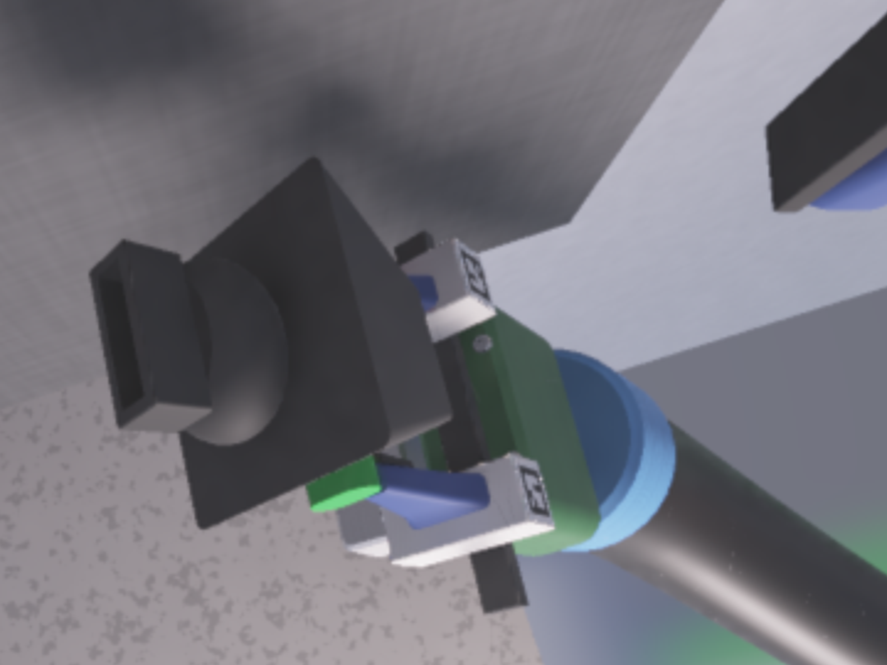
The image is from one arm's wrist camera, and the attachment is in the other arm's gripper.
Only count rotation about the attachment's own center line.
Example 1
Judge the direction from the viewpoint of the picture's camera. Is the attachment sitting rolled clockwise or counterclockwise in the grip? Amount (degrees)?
0°
